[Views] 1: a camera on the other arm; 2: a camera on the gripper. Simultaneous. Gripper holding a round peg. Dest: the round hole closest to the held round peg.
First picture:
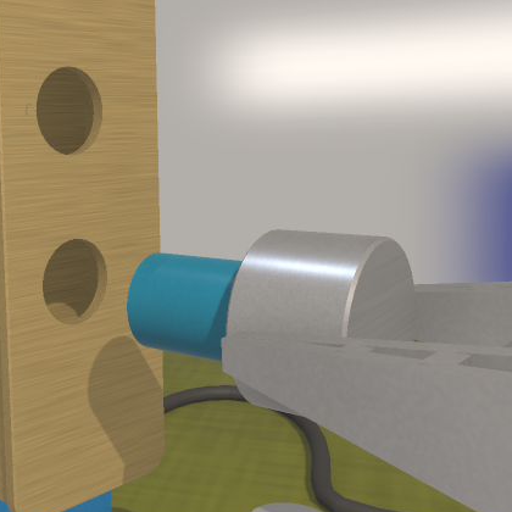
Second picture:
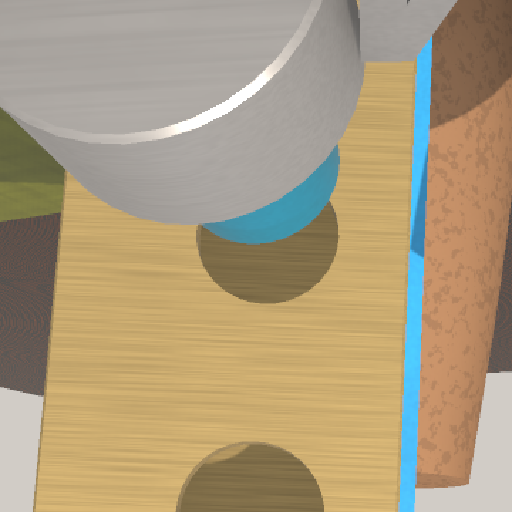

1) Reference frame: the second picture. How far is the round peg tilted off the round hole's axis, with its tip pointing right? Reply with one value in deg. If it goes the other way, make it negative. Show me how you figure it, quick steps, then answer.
Tip at (257, 164)
30 mm back along its center line: (176, 25)
If it were straight, that would be at (222, 28)
The difference has a component of 44.0 px left
At about 12.54 px/mm, that's 44.0 / 12.54 = 3.5 mm
Its back end leans asin(3.5 / 30) = 7° that way, so its tip points right
Answer: +7

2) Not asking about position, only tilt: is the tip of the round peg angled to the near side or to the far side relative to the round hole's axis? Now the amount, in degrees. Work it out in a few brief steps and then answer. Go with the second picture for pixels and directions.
Tip at (257, 164)
30 mm back along its center line: (176, 25)
If it were straight, that would be at (222, 28)
The difference has a component of 15.9 px to the far side
At about 11.61 px/mm, that's 15.9 / 11.61 = 1.4 mm
Its back end leans asin(1.4 / 30) = 3° that way, so its tip points to the near side
Answer: 3° to the near side

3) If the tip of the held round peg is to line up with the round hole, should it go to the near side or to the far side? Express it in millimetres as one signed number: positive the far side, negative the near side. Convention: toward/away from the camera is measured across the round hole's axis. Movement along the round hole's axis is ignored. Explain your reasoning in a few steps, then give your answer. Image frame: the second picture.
The second picture: tip at (257, 164), round hole at (267, 234)
The first picture: tip at (155, 299), round hole at (76, 281)
Let g be the gap along the axis, d the offset away from the second picture's camera, and s the offset to the right in the second picture
s ≈ 1.0 mm
In the second picture it looks 7.3 mm out along the axis: 0.31 g + 0.95 d - 0.01 s = 7.3
In the first picture it looks 15.0 mm out along the axis: 0.67 g + 0.41 d - 0.61 s = 15.0
Solving: g = 23.2 mm, d = 0.1 mm
Answer: -0.1

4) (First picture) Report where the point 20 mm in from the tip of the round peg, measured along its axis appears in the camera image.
(254, 314)

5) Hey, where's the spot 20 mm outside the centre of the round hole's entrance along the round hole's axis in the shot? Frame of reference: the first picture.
(147, 294)

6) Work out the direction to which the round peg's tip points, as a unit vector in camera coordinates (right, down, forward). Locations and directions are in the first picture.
[-0.74, -0.05, 0.67]

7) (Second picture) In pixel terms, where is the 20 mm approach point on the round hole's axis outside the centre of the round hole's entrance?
(251, 178)

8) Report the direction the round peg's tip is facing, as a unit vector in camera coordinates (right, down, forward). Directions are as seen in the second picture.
[0.12, 0.19, 0.97]

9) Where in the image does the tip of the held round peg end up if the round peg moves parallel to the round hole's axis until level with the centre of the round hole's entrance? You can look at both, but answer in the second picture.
(275, 231)

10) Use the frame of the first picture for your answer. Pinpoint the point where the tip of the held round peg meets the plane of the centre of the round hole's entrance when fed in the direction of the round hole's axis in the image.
(72, 284)
